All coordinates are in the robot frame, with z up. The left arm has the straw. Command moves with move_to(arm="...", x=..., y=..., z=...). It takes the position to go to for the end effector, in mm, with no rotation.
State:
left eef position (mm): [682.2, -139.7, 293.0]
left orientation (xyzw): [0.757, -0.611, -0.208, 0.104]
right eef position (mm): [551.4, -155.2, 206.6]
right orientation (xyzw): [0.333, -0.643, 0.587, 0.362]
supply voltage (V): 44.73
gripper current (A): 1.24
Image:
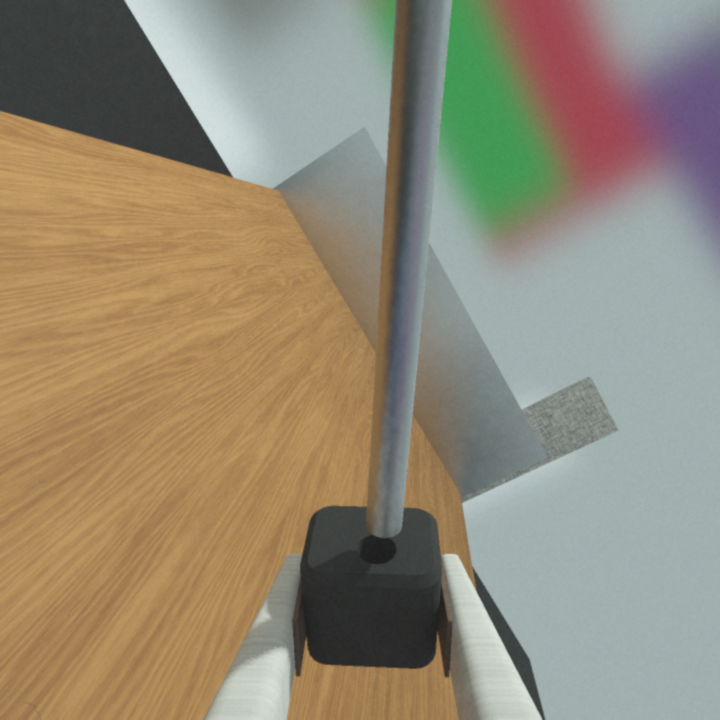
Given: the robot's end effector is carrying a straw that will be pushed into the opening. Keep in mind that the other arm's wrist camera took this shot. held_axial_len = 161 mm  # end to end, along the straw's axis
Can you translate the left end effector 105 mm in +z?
move_to(arm="left", x=682.2, y=-139.7, z=398.0)
